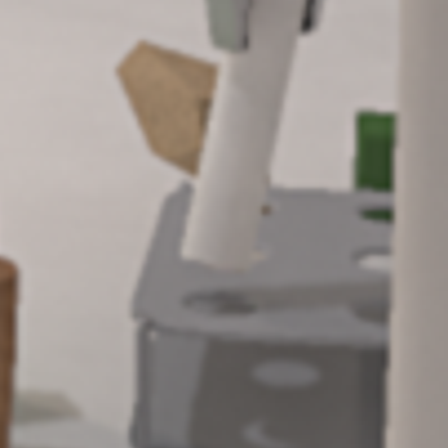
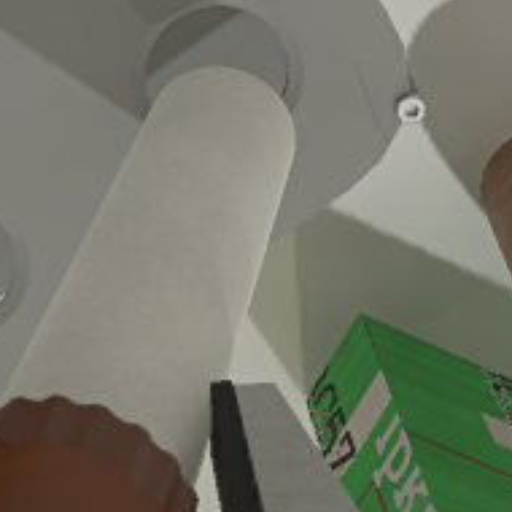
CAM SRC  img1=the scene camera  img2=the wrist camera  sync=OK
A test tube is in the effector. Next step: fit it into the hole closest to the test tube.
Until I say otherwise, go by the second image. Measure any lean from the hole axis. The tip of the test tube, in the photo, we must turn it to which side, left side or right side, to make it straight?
left
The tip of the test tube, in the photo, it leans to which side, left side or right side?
right
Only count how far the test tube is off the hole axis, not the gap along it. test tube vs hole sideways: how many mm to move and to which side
2 mm, right
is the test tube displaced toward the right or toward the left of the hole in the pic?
toward the left
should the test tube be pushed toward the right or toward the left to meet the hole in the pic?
toward the right
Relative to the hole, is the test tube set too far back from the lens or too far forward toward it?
Too far back from the lens, 4 mm.
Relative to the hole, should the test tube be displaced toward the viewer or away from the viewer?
Toward the viewer
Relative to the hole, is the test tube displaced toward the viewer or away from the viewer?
Away from the viewer
